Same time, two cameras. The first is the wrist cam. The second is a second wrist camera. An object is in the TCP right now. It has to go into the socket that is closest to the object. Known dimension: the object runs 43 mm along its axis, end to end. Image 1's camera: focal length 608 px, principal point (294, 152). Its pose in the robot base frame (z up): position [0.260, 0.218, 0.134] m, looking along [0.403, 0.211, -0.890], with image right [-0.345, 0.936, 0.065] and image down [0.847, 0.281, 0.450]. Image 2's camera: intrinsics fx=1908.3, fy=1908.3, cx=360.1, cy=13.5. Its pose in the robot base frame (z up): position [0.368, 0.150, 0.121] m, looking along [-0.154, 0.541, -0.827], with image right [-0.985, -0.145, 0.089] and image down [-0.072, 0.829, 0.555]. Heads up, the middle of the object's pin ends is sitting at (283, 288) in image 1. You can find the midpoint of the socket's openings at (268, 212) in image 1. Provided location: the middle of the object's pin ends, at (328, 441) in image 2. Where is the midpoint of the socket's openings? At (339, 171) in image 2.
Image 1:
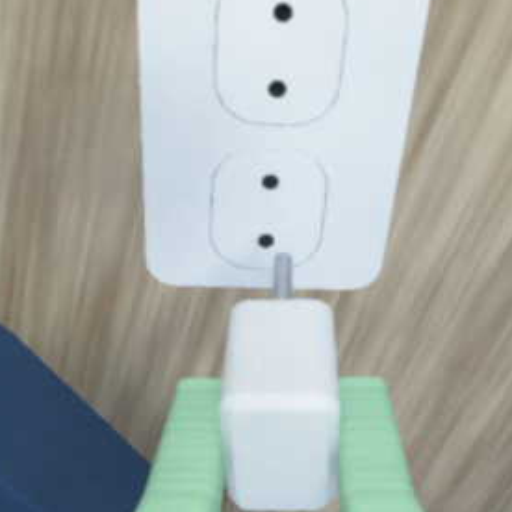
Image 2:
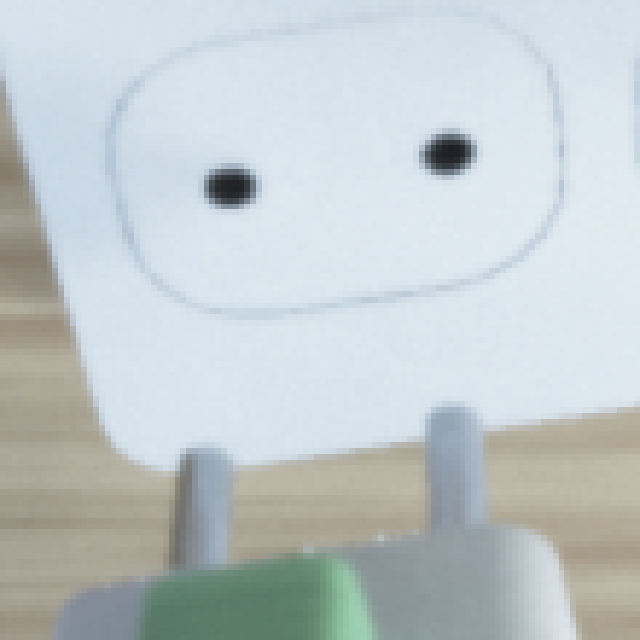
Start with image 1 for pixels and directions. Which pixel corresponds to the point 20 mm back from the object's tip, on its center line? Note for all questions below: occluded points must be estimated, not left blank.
(282, 356)
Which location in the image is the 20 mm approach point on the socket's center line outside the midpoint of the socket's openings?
(270, 256)
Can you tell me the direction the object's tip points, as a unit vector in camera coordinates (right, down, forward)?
[0.00, -0.52, 0.86]
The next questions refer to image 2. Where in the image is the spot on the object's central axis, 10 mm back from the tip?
(326, 541)
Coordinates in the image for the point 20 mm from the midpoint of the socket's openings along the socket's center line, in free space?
(360, 331)
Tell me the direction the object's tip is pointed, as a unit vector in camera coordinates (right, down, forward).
[0.00, -0.52, 0.86]
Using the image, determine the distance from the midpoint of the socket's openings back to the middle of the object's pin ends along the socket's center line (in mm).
27.8 mm
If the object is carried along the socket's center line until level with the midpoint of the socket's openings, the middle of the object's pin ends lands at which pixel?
(304, 205)
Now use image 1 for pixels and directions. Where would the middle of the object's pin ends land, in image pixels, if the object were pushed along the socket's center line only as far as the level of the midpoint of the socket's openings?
(279, 223)
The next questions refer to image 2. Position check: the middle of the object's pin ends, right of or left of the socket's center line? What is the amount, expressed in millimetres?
Left, 3.3 mm
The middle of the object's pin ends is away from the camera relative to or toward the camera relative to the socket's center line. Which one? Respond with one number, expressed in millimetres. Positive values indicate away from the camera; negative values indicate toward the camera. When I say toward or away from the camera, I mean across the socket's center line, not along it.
+3.4
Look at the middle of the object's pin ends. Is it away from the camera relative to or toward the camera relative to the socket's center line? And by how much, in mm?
Away, 3.4 mm
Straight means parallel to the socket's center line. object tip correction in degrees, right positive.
-5
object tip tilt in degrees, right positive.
5
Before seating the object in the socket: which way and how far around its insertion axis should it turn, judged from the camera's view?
clockwise 5°
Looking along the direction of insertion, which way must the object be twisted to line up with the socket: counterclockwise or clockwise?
clockwise
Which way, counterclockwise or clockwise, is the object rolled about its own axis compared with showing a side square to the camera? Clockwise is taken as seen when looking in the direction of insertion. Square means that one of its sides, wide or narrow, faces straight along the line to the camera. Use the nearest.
Counterclockwise
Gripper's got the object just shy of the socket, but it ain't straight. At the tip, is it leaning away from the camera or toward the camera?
Away
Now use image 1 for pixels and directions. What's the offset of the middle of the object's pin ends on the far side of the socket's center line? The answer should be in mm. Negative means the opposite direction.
+3.9
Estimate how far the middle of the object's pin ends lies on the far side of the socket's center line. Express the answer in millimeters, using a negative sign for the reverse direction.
+3.9
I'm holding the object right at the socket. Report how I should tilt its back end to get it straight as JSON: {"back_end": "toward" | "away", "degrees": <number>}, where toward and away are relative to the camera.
{"back_end": "toward", "degrees": 4}
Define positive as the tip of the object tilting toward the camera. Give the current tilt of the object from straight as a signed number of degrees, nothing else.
4
